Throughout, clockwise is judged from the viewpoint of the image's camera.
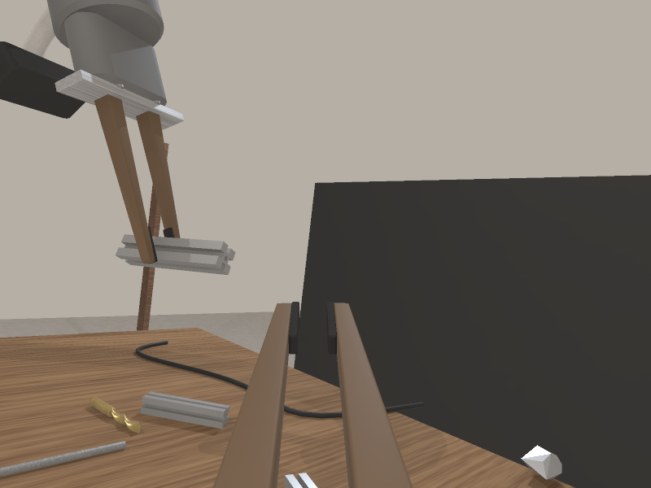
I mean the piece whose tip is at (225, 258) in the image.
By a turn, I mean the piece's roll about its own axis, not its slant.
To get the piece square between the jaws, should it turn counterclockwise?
yes
